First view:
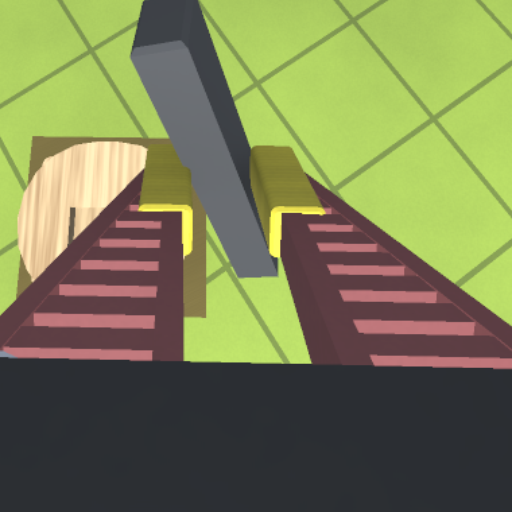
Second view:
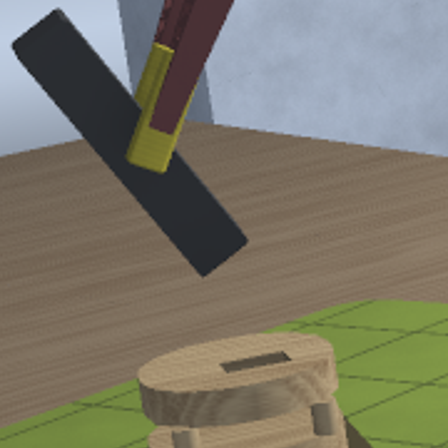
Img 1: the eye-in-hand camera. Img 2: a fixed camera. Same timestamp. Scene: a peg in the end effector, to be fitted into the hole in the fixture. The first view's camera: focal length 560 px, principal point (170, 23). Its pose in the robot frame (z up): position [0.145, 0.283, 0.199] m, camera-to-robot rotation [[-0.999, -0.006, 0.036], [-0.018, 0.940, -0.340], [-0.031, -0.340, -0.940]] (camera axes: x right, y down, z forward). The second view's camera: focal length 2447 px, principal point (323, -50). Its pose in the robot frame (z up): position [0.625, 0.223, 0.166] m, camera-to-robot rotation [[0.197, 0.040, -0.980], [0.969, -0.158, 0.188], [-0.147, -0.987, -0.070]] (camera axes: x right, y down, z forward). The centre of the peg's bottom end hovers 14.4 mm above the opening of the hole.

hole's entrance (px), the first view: (86, 235)
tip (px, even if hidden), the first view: (258, 250)
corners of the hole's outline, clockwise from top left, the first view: (70, 206), (106, 207), (103, 265), (66, 264)
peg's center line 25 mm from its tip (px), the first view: (229, 181)
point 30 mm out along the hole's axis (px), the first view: (59, 238)
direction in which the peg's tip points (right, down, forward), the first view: [0.30, 0.74, 0.60]
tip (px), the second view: (222, 253)
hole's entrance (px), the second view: (255, 361)
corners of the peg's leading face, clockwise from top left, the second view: (198, 262), (238, 230), (246, 244), (206, 276)
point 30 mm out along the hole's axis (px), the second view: (231, 207)
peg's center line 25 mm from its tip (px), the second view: (152, 170)
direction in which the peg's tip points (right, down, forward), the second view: [0.54, 0.72, 0.43]
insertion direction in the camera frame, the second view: [0.15, 0.99, 0.07]
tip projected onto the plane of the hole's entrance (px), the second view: (232, 321)
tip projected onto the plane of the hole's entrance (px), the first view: (251, 247)
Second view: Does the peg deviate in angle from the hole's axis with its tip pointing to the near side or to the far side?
far side
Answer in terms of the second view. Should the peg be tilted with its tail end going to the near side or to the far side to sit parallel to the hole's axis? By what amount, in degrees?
far side, 23°
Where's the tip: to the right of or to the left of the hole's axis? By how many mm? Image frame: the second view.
left, 3.2 mm
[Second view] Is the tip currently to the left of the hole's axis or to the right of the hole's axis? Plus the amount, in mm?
left, 3.2 mm
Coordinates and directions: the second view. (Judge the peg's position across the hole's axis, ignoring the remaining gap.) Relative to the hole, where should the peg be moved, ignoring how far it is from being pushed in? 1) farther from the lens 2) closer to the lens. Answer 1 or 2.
2
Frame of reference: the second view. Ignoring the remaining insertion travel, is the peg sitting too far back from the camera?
Yes.
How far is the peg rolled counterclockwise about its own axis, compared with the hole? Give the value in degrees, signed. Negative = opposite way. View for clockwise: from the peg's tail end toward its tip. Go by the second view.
0
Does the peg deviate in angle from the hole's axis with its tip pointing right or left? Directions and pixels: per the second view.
right
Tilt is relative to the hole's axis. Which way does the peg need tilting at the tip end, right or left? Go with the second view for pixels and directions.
Left
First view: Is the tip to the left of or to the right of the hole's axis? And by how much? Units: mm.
right, 38.5 mm
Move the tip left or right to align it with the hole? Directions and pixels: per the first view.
left
